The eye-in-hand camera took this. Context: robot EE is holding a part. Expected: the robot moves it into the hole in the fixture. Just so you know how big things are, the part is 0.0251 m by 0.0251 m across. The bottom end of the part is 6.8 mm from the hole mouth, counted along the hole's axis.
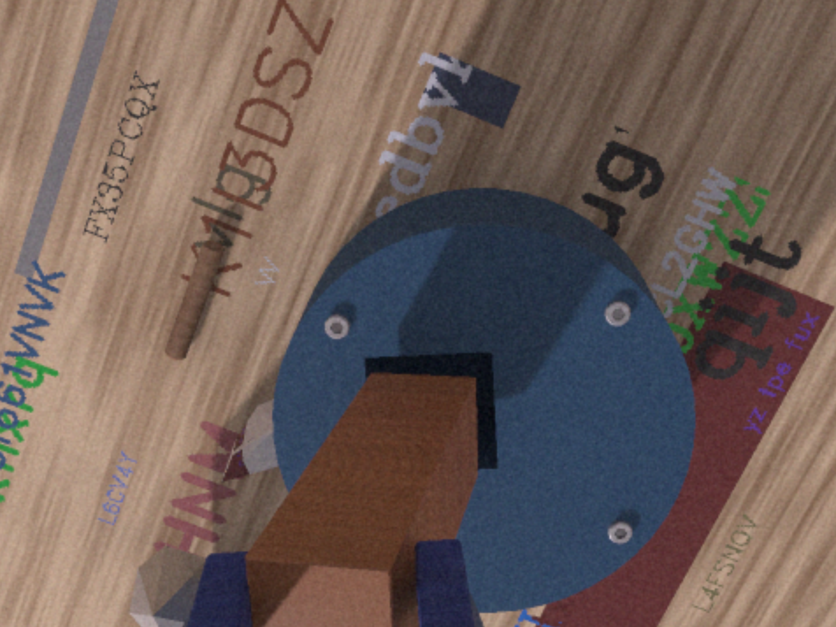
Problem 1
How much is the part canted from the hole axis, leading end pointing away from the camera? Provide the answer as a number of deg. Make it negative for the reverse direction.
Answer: -1.3
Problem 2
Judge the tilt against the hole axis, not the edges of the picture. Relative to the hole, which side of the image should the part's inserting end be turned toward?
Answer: Left
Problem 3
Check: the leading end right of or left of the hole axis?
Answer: left
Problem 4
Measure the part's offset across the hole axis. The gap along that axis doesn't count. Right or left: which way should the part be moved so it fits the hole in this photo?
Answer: right
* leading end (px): (425, 423)
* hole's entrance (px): (431, 413)
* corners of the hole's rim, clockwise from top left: (364, 357), (492, 351), (497, 468), (373, 473)
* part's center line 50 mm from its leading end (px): (371, 529)
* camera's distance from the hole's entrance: 26.6 cm
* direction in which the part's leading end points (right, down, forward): [0.21, -0.30, 0.93]
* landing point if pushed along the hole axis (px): (426, 411)
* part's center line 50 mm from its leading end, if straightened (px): (415, 530)
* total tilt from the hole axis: 10.0 degrees
